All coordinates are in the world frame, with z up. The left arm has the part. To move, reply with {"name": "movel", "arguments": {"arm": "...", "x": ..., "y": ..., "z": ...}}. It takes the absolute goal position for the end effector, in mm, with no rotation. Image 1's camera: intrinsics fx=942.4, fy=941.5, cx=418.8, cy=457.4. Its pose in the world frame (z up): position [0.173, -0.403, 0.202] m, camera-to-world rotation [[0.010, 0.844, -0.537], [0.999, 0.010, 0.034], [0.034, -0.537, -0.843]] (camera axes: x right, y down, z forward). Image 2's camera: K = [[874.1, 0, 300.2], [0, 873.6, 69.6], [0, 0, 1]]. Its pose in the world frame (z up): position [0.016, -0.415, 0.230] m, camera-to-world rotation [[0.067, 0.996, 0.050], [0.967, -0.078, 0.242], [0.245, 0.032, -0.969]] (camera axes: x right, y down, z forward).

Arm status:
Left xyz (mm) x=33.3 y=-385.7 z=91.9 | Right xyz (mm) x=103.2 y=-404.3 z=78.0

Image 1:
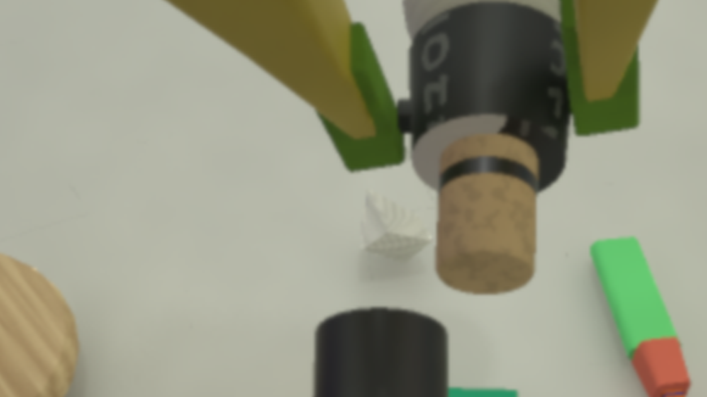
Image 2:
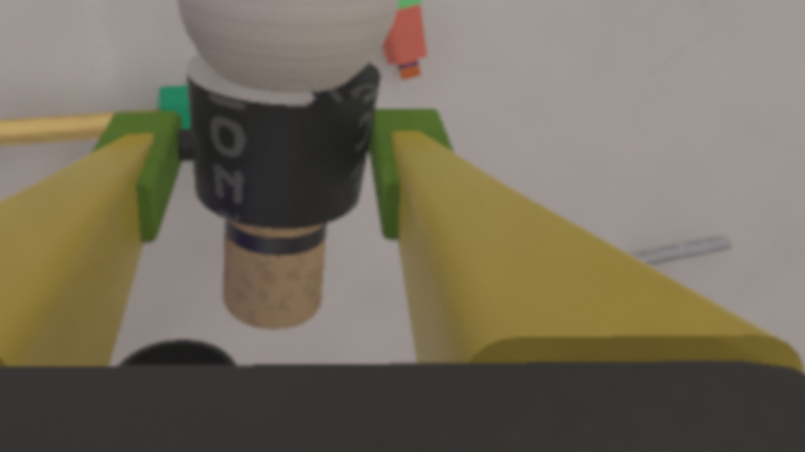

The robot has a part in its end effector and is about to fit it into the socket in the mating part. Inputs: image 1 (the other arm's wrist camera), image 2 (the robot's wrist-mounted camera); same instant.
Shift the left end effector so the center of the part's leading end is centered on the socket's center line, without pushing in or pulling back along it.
{"name": "movel", "arguments": {"arm": "left", "x": 33.5, "y": -402.8, "z": 92.5}}

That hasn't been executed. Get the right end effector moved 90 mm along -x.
{"name": "movel", "arguments": {"arm": "right", "x": 13.2, "y": -404.3, "z": 78.0}}
